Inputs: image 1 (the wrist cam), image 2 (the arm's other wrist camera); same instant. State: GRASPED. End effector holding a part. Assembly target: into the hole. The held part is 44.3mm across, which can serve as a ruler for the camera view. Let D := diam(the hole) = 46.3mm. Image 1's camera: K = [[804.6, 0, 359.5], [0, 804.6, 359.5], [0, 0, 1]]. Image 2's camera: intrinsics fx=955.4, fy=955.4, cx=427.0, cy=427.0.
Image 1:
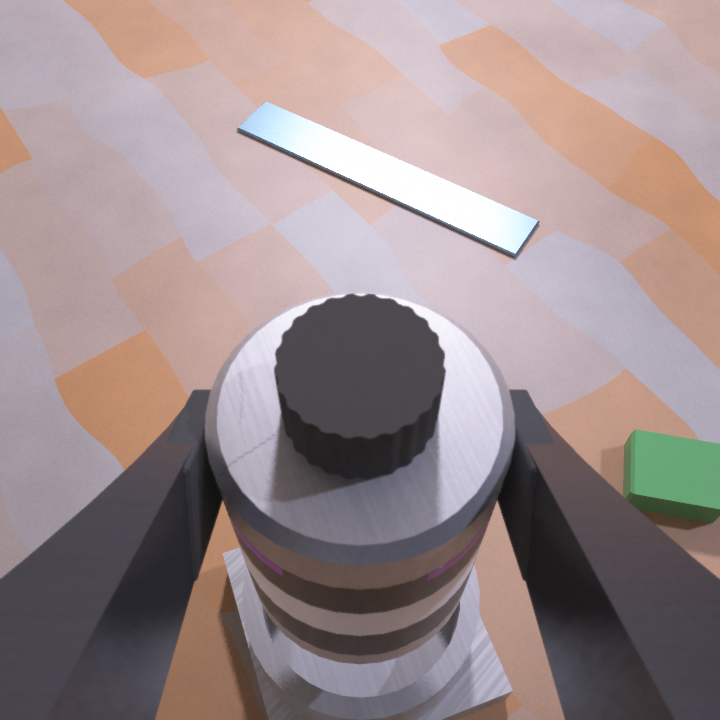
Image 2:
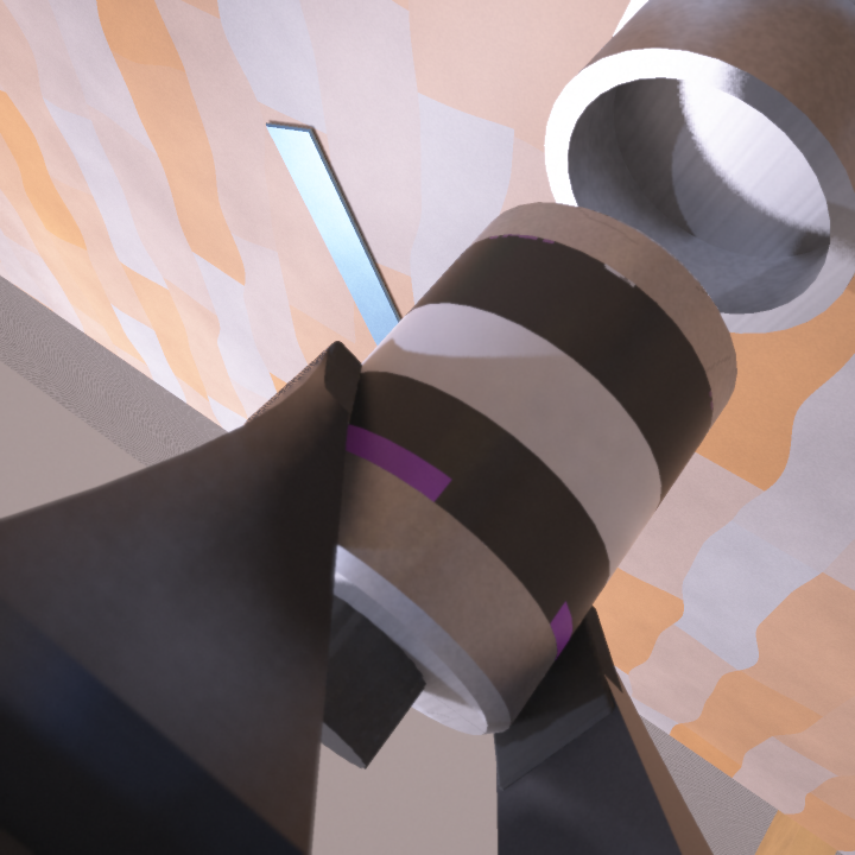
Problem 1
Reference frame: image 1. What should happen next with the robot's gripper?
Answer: It's lined up and straight, so push it straight in.
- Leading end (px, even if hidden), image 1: (360, 553)
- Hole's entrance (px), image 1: (361, 591)
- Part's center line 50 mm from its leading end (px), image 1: (359, 443)
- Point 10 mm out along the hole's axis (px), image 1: (361, 578)
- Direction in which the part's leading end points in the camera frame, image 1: [0.00, 0.54, 0.84]
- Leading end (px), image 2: (605, 314)
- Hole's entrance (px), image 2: (688, 205)
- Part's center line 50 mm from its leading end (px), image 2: (407, 565)
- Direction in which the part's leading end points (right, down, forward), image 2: [0.59, -0.70, 0.39]
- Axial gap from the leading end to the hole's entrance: 26.7 mm
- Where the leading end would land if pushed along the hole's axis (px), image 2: (690, 206)
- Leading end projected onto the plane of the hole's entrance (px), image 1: (360, 592)
